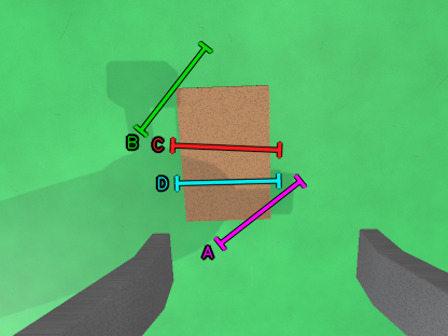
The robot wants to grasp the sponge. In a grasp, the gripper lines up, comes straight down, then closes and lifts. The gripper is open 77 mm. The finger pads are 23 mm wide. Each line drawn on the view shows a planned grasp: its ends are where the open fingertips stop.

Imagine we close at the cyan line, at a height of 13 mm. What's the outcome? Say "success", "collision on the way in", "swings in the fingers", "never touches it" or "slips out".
success
